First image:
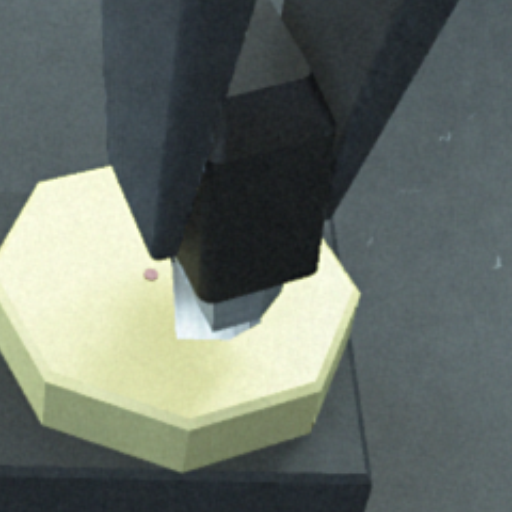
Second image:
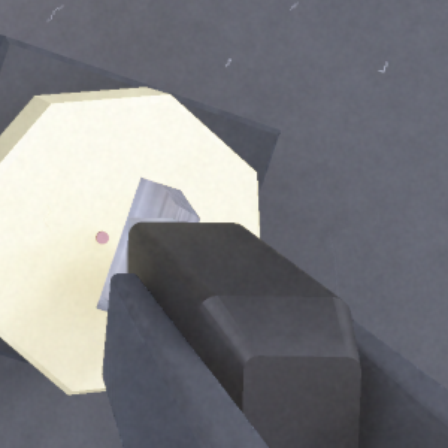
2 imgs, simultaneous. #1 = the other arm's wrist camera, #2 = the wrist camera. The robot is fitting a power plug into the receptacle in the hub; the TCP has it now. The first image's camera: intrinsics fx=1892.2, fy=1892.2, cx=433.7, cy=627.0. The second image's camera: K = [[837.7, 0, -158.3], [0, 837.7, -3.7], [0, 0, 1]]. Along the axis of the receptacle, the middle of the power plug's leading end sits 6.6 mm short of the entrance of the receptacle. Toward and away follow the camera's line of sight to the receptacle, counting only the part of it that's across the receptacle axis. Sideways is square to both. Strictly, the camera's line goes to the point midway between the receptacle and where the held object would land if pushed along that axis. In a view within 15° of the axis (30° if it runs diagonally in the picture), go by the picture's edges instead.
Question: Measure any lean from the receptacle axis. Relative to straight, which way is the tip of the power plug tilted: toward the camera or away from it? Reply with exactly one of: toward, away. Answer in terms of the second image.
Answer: away

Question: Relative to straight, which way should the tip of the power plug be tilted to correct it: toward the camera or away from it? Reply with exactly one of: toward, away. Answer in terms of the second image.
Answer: toward

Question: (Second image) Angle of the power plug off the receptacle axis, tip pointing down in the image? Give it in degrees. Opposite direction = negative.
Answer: -5

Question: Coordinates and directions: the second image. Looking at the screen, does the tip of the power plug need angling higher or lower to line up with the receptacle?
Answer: Lower

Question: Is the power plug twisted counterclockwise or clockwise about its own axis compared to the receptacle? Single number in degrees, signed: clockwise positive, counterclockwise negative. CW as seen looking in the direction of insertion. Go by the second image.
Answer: -19

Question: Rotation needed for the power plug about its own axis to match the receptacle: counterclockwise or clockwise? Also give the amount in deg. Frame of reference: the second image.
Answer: 19° clockwise
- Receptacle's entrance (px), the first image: [214, 278]
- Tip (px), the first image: [220, 261]
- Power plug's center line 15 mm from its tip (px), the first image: [224, 180]
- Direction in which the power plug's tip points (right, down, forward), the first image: [-0.13, 0.49, 0.86]
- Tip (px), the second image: [162, 287]
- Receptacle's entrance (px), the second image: [151, 253]
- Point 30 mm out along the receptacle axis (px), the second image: [261, 335]
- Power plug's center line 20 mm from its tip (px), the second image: [219, 353]
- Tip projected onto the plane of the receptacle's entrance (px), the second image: [143, 272]
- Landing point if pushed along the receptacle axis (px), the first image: [214, 296]
